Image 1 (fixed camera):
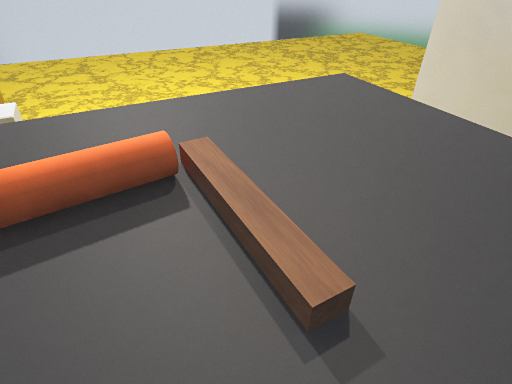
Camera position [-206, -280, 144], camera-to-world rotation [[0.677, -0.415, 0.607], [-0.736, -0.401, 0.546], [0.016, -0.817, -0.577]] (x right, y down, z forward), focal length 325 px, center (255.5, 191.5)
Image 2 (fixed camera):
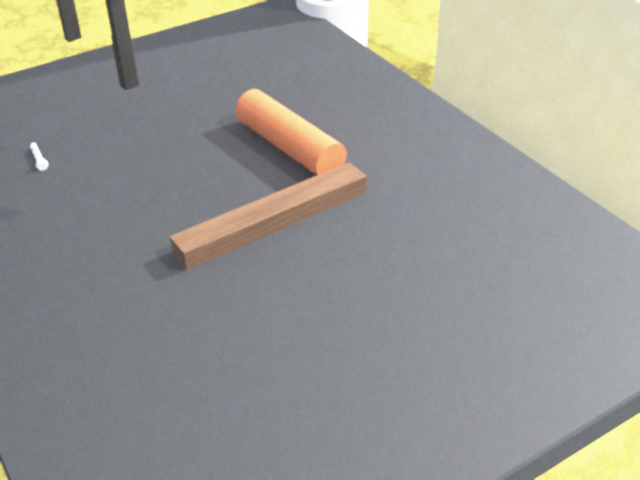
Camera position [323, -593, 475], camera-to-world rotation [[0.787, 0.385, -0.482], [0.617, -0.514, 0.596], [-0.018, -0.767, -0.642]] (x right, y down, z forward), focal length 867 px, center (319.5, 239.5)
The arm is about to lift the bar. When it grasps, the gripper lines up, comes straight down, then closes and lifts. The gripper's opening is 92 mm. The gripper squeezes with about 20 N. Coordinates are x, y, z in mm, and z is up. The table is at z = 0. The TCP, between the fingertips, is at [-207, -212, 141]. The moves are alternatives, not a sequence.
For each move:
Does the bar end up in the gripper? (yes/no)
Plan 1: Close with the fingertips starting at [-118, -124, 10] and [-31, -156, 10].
yes
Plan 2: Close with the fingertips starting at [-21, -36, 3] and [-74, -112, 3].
no
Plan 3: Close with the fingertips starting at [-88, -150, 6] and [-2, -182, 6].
no
